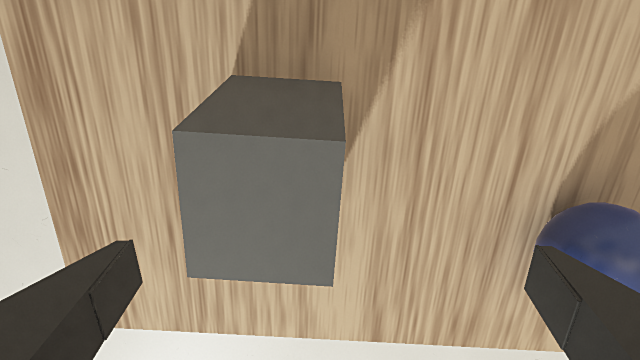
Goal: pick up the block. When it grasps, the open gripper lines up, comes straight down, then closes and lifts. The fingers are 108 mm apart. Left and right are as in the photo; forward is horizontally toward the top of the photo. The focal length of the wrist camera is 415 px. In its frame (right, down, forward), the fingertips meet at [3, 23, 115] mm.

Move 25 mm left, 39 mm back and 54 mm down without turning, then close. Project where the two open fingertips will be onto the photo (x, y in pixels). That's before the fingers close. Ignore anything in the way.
[151, 258] and [398, 262]

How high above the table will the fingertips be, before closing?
71 mm

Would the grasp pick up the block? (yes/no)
yes

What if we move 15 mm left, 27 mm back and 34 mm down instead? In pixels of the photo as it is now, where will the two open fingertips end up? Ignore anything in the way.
[151, 262] and [435, 267]

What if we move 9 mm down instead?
[150, 243] and [516, 248]
